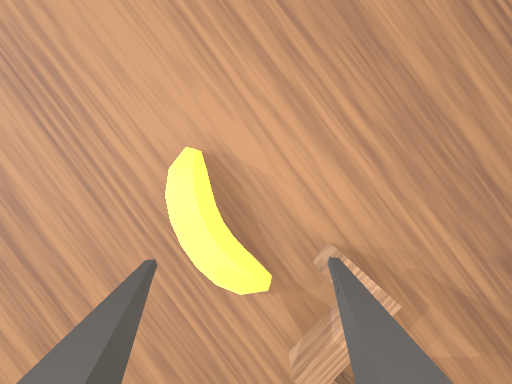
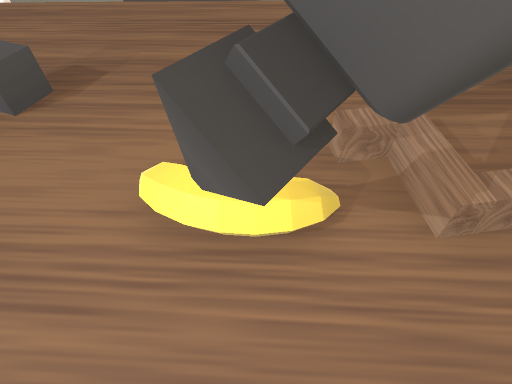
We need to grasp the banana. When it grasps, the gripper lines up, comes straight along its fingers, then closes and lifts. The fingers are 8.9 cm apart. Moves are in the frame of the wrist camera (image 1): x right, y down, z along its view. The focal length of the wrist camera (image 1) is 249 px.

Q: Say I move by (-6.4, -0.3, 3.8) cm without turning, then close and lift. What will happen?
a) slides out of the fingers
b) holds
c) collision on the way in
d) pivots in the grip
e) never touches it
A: c

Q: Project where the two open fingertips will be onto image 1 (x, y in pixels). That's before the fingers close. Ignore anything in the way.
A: (84, 241) and (216, 239)

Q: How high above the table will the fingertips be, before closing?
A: 1.5 cm

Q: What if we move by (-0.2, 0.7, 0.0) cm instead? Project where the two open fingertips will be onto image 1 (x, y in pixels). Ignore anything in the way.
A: (152, 276) and (324, 274)

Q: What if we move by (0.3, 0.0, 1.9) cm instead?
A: (173, 253) and (323, 251)
